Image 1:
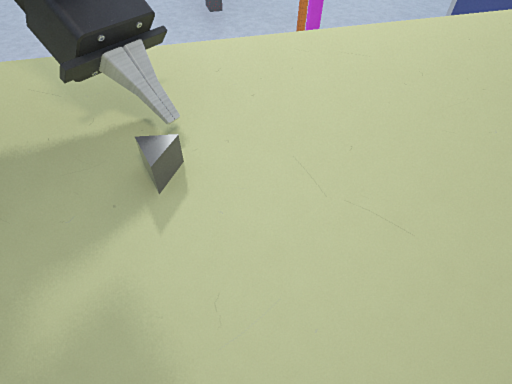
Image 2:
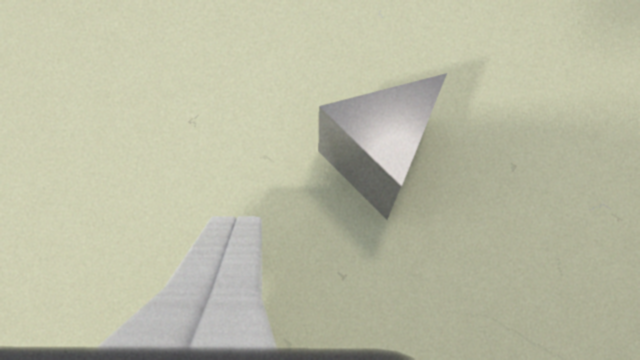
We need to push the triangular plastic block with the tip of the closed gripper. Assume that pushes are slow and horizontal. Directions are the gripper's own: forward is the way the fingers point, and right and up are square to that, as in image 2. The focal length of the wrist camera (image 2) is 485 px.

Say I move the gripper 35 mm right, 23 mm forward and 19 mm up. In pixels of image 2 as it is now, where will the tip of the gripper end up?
(362, 128)

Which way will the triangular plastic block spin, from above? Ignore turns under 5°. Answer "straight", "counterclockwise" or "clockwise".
clockwise
